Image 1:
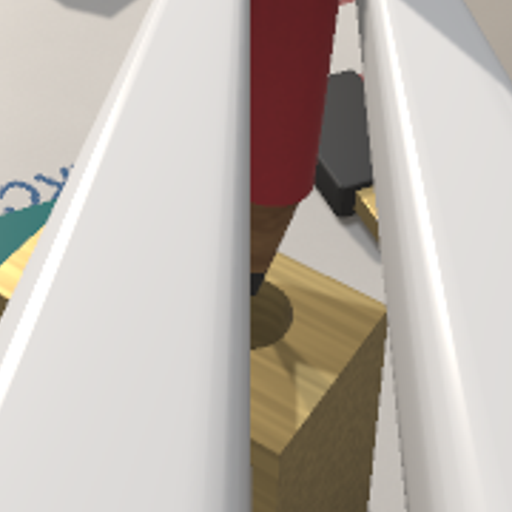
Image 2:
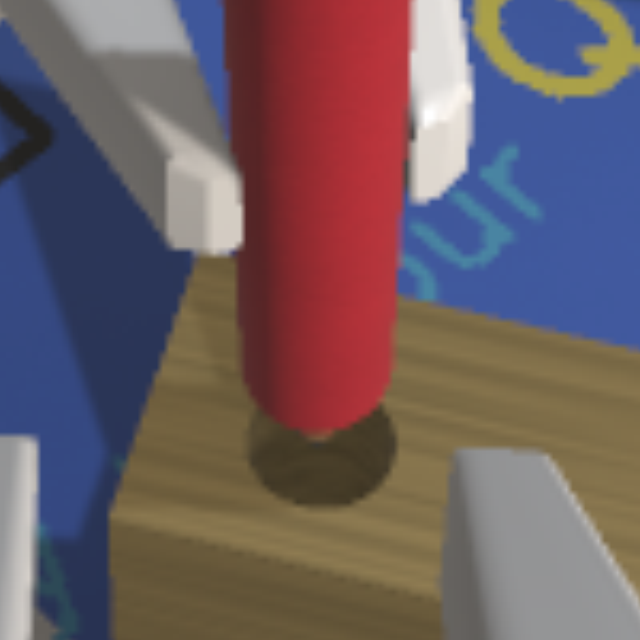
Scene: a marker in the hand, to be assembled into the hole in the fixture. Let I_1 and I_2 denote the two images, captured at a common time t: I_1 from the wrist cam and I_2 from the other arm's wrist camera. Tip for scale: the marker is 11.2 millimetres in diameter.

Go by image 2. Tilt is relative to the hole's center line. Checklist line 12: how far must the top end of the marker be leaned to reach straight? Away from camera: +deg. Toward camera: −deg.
10°
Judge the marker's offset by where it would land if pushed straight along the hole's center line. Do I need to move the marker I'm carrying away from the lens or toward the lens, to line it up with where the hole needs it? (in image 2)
I need to move it away from the lens.
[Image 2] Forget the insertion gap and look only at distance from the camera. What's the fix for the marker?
Move it away from the camera.
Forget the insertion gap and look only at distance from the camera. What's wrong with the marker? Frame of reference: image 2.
Too close to the camera.
